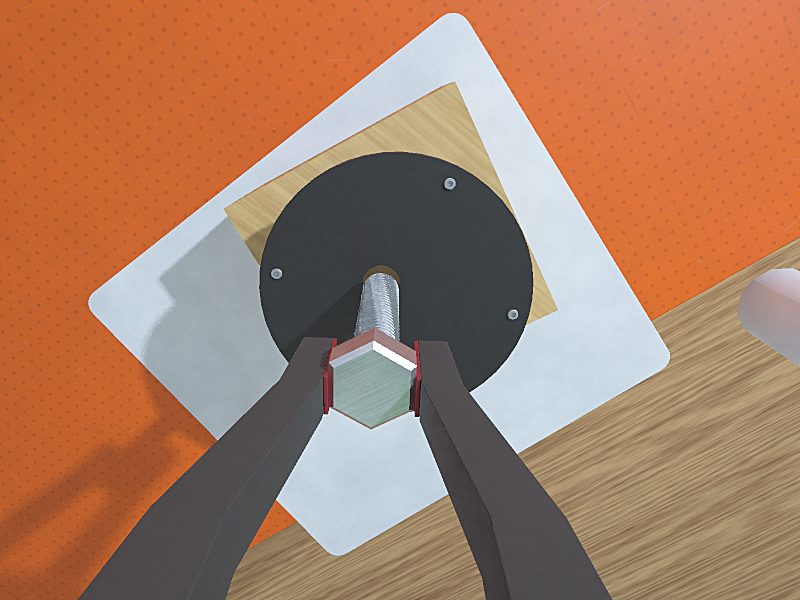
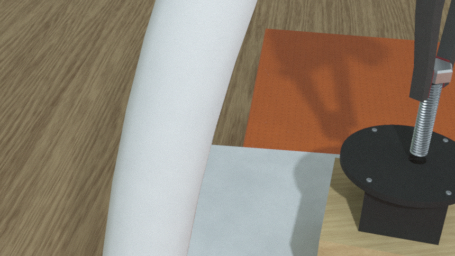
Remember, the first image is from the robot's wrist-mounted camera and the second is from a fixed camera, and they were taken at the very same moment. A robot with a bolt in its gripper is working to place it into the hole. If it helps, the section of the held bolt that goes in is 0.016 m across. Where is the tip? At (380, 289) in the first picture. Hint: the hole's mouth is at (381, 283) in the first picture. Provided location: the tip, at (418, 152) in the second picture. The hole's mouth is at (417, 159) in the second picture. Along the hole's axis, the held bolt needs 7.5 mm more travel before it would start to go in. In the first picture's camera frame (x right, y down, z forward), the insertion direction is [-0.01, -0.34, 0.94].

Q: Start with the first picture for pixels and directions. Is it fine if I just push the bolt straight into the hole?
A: Yes. It's lined up and straight, so slide it straight in.
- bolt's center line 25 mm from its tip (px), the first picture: (379, 309)
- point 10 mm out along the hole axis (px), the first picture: (380, 290)
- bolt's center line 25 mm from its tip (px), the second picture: (423, 128)
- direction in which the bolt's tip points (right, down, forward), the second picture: [-0.03, 0.85, 0.52]
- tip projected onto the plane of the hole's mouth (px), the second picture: (417, 159)
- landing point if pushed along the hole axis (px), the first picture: (381, 284)
